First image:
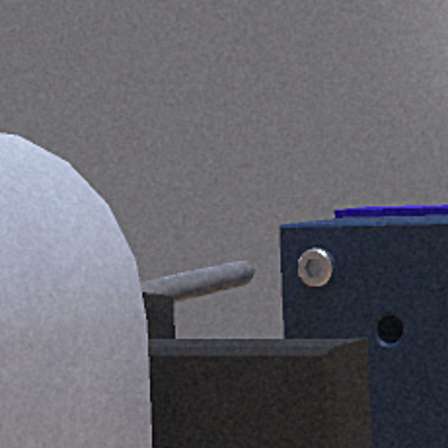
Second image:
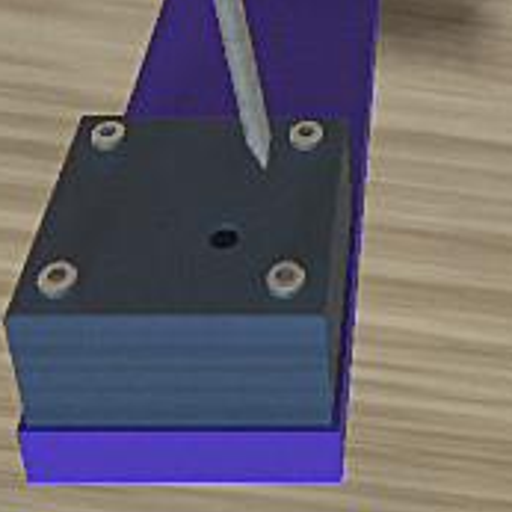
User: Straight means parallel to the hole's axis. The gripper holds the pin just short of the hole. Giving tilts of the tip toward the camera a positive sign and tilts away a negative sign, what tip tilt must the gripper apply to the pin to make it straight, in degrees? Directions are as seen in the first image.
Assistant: +6°
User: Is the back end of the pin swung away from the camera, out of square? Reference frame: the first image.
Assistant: No
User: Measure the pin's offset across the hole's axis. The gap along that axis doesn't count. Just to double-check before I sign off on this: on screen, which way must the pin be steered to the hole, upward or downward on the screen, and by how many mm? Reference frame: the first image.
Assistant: Downward, 10 mm
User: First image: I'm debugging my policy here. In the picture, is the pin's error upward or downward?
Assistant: Upward
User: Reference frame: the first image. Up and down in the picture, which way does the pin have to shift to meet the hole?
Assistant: Down
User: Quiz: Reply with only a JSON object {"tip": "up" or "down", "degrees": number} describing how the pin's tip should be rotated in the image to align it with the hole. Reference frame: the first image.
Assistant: {"tip": "down", "degrees": 2}
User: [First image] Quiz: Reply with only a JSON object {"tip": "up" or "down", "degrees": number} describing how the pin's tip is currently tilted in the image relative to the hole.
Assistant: {"tip": "up", "degrees": 2}
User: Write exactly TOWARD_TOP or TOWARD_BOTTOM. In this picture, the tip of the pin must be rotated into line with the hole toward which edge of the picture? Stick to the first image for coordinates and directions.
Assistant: TOWARD_BOTTOM
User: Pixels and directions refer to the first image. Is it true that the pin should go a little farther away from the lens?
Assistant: No
